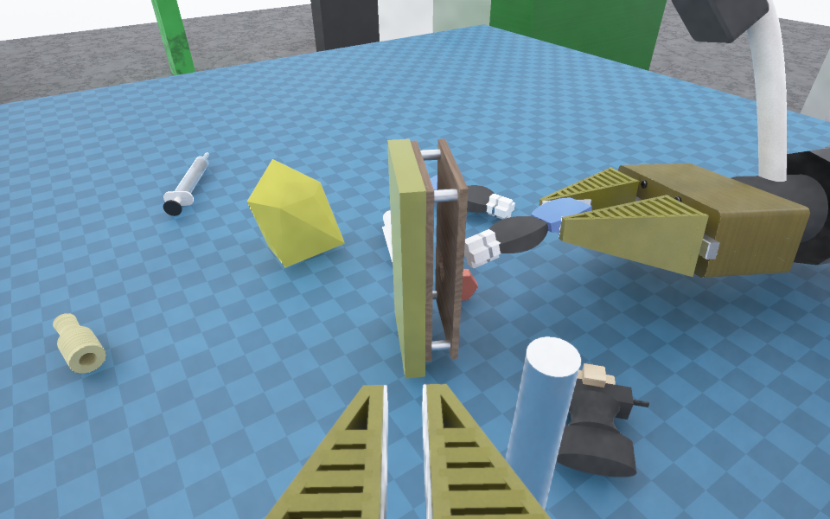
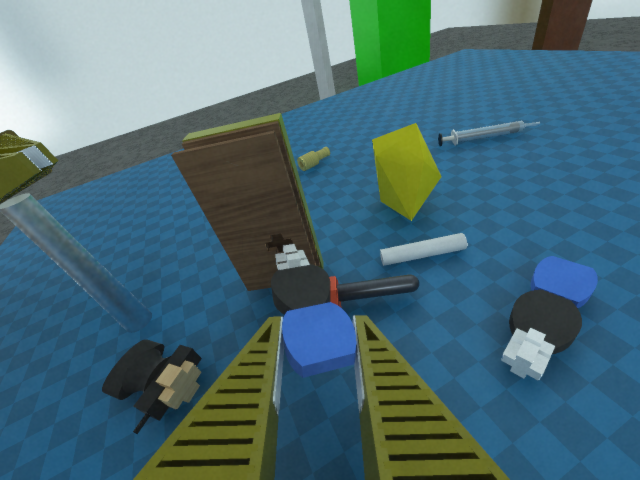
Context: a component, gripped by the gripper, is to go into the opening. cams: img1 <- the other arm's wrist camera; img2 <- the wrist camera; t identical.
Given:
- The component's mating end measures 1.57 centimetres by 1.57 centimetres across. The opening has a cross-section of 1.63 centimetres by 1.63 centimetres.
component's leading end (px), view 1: (467, 254)
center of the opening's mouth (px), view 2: (279, 245)
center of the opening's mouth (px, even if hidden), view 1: (447, 266)
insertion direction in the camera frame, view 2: [-0.01, -0.64, 0.77]
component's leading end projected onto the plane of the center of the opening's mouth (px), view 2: (291, 242)
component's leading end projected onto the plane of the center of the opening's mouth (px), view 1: (445, 256)
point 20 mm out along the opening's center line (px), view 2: (275, 268)
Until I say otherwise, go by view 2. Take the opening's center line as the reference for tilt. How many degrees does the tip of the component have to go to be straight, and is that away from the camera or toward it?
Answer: 15°, toward the camera
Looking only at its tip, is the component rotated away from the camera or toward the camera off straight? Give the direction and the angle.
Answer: Away from the camera, 15°
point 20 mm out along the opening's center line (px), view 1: (484, 262)
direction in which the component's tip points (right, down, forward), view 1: [-0.89, 0.37, -0.25]
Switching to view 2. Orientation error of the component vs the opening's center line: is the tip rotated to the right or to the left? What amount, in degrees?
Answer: left, 13 deg
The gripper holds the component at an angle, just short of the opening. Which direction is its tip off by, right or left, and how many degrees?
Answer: Left, 13 degrees
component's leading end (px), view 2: (289, 256)
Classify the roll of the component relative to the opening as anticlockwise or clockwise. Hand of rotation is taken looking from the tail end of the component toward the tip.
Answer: clockwise
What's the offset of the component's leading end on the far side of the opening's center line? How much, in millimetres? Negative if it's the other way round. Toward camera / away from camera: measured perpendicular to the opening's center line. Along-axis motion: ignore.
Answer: -3.6
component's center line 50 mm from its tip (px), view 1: (543, 222)
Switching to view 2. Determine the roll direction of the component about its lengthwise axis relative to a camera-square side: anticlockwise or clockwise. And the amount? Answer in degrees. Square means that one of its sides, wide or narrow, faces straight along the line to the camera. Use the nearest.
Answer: clockwise, 13 deg
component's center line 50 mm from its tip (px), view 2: (310, 314)
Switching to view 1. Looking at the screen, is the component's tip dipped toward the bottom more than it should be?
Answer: Yes
